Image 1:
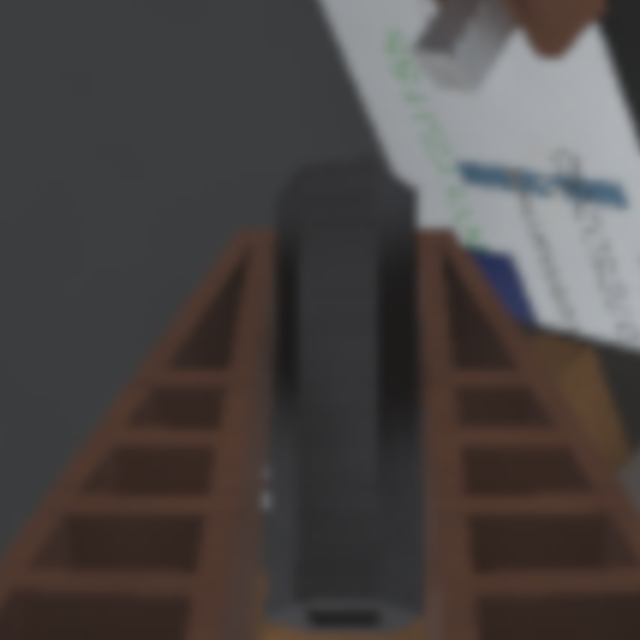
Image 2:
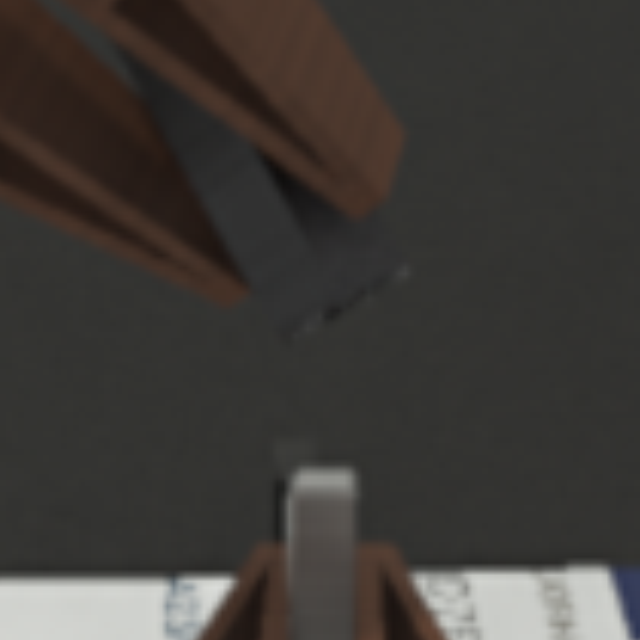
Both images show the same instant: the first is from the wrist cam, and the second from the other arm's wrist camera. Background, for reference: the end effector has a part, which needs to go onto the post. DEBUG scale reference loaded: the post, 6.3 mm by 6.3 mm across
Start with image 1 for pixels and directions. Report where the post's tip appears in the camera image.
(441, 75)

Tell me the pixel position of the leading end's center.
(346, 191)

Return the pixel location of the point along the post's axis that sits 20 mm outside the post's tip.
(345, 226)

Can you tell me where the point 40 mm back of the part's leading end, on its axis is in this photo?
(344, 561)

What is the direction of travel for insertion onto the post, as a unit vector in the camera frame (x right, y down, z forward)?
[0.52, -0.80, 0.31]

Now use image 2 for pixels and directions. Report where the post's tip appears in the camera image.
(323, 477)

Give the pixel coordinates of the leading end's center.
(347, 305)

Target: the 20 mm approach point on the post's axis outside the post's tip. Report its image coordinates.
(322, 263)

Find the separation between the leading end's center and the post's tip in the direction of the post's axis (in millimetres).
16.3 mm

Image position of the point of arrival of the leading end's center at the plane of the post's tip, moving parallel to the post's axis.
(348, 479)

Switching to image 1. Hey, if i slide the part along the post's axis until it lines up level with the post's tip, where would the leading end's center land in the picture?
(424, 70)

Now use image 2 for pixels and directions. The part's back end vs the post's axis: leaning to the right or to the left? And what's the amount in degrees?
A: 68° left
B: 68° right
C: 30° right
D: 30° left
D

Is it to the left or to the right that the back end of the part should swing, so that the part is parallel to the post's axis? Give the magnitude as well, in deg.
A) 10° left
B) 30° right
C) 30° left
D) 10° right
B

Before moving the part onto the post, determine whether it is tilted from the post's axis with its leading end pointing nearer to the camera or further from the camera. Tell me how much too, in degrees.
nearer, 13°

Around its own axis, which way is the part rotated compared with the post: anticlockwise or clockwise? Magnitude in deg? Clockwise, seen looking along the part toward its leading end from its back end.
clockwise, 30°

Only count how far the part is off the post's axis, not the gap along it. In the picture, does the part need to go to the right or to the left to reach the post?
It needs to go to the left.

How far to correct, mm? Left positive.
2.3 mm

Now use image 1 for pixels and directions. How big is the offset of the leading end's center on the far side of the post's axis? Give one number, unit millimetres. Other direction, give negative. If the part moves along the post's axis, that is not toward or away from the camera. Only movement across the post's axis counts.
+1.4

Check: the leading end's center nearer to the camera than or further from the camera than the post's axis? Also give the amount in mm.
further, 1.4 mm
